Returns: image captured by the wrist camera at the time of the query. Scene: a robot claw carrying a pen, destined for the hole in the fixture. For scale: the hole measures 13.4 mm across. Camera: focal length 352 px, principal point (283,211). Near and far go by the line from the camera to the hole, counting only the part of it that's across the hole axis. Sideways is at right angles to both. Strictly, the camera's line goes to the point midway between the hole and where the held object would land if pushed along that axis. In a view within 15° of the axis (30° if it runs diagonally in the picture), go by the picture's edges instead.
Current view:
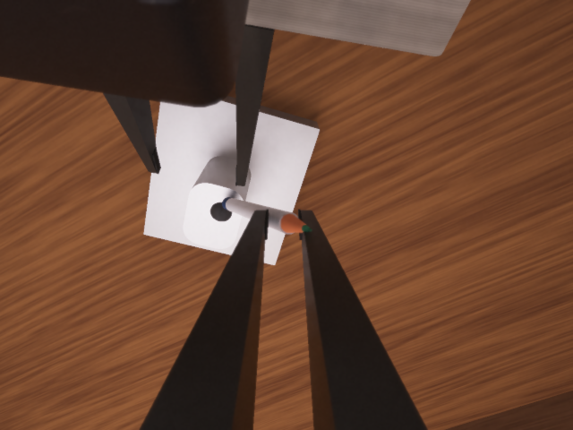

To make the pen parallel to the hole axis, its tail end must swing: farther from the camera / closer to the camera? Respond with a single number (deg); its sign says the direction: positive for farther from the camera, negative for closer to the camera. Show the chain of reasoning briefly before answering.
Leading end at (227,203)
50 mm back along its center line: (251,210)
If it were straight, that would be at (212,249)
The difference has a component of 41.2 px closer to the camera
At about 1.88 px/mm, that's 41.2 / 1.88 = 21.9 mm
Its tail end leans asin(21.9 / 50) = 26° that way, so its leading end points farther from the camera
Answer: +26
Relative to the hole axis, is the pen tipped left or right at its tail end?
right
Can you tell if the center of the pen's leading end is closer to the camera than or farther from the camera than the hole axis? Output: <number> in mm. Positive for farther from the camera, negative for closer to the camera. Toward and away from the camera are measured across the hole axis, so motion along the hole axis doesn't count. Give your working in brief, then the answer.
Leading end at (227,203), hole at (221,212)
Gap along the axis ≈ 2.4 mm
Pushed straight in, it lands at (228,201)
Its miss has a component of 12.3 px closer to the camera
Scale that way ≈ 1.48 px/mm
Offset = 12.3 / 1.48 = 8.3 mm
Answer: -8.3
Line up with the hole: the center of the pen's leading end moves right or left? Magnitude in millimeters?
left, 2.1 mm
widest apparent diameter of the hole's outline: 22 px
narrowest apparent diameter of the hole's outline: 19 px
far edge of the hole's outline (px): (218,221)
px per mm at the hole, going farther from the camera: 1.5
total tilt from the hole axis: 29°
